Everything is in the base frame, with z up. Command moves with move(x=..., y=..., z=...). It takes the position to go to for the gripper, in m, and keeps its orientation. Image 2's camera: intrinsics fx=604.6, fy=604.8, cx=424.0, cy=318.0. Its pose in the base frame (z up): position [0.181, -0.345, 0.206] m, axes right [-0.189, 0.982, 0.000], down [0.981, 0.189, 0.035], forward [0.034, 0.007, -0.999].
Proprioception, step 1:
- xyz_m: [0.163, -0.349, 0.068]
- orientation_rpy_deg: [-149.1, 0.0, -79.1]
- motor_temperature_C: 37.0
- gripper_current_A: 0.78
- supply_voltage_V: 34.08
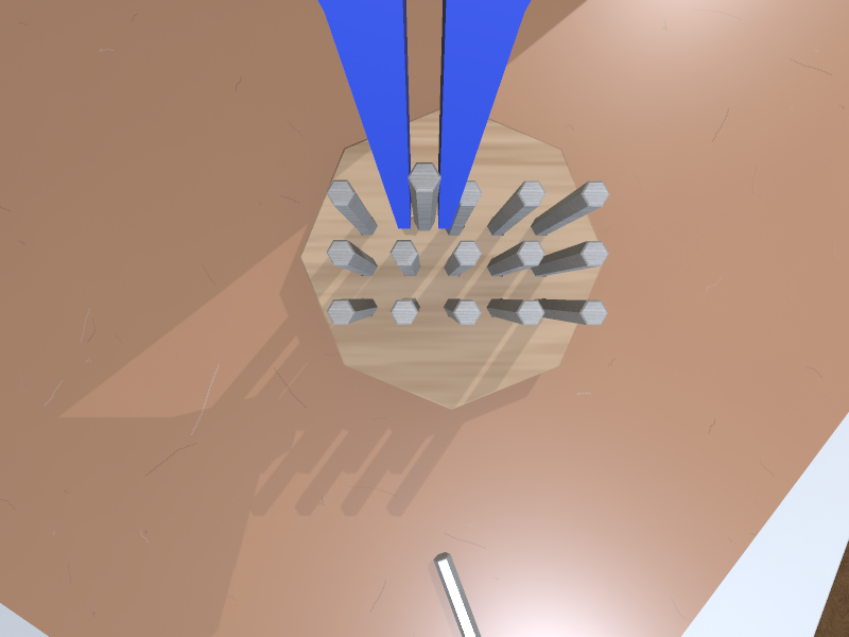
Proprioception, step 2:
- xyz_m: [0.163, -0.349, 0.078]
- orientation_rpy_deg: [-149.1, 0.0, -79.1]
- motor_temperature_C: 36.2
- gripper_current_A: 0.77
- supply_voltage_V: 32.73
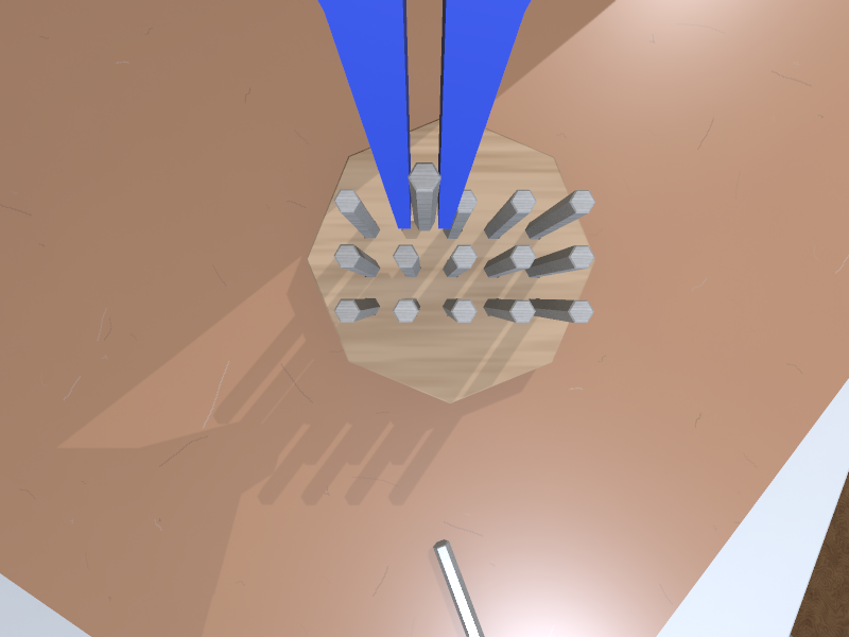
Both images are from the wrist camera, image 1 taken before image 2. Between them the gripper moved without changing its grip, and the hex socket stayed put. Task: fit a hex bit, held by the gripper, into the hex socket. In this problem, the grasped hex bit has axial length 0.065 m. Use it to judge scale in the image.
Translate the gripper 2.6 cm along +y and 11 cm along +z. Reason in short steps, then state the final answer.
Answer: Now at [0.163, -0.349, 0.078]
Move by [0.000, 0.026, 0.110]
x: 0.163 + 0.000 = 0.163
y: -0.349 + 0.026 = -0.323
z: 0.078 + 0.110 = 0.188
So: move(x=0.163, y=-0.323, z=0.188)
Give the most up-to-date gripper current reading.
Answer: 0.77 A
